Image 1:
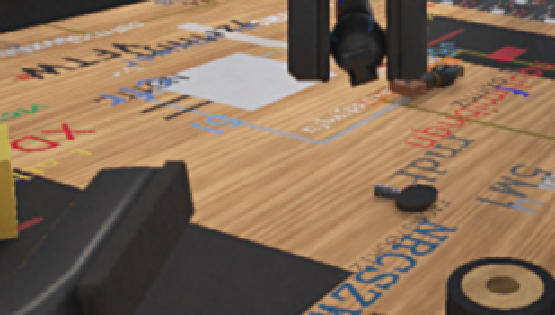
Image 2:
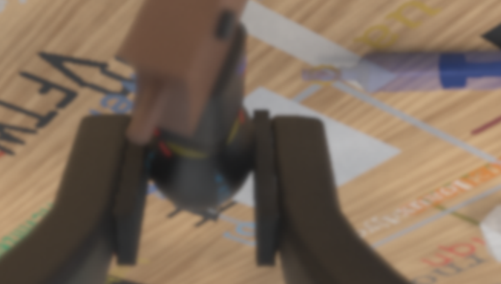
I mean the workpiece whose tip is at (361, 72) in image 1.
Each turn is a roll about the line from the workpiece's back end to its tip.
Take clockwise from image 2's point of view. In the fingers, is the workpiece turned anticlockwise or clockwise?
Clockwise

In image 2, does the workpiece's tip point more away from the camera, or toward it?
Away
